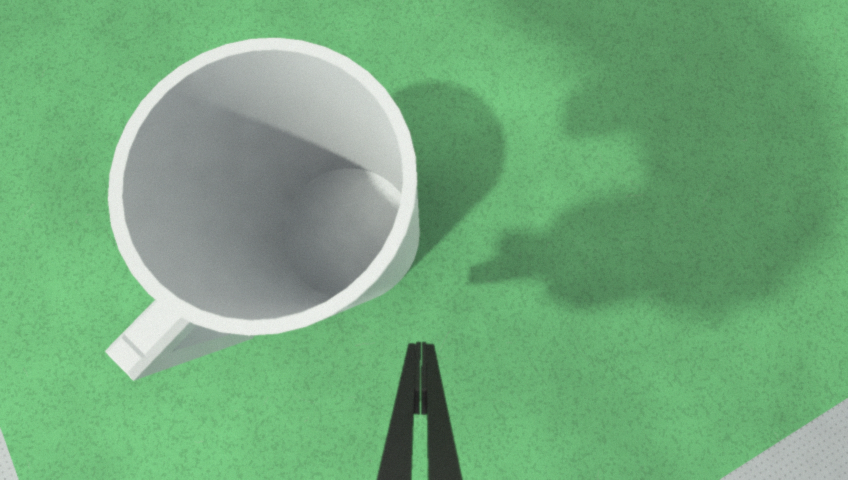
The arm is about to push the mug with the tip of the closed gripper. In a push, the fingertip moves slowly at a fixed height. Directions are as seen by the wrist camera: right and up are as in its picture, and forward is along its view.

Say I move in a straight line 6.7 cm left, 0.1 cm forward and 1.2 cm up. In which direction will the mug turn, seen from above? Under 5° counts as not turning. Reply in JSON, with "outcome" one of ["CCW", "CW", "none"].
{"outcome": "none"}

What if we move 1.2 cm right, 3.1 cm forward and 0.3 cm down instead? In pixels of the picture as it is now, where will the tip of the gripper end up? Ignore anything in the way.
(447, 333)

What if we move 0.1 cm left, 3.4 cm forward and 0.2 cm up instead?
(420, 321)

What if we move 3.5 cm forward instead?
(421, 325)

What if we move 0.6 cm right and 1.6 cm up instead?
(438, 307)
